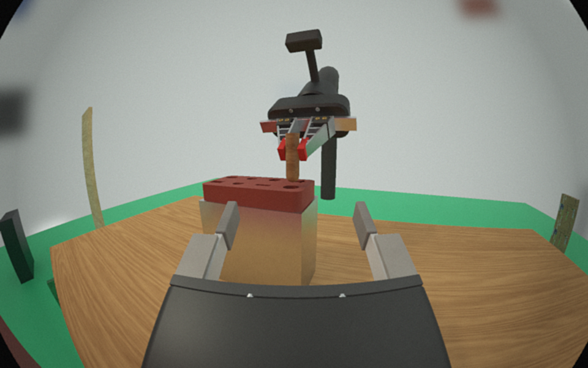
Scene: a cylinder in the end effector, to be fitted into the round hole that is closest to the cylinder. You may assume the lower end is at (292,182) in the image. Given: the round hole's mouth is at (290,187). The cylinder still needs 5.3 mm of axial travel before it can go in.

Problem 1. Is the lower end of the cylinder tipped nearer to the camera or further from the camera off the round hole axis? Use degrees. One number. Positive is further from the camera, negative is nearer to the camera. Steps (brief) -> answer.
If it were straight, the cylinder would be seen about 79° from end-on
It's seen about 81° from end-on
Its top leans 81 - 79 = 2° further from the camera, so its lower end points nearer to the camera
So: -2

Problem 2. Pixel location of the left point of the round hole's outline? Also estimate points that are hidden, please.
(282,187)

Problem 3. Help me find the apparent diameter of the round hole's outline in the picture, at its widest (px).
16 px

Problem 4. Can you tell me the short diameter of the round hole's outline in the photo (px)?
4 px

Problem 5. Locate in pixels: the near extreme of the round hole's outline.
(290,189)

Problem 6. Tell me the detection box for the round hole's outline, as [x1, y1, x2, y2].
[282, 185, 299, 189]

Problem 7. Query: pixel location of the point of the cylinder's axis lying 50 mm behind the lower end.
(292,133)

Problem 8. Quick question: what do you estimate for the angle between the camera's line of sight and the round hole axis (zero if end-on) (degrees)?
77°

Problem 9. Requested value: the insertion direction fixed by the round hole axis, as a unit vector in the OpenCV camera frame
[0.00, 0.98, 0.22]

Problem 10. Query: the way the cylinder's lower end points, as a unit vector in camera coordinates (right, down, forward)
[0.00, 0.99, 0.17]

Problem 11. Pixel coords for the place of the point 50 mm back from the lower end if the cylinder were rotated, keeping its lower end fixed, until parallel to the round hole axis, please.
(292,133)

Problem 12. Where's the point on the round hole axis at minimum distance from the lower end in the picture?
(290,182)

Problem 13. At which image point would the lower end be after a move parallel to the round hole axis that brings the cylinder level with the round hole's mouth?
(292,187)
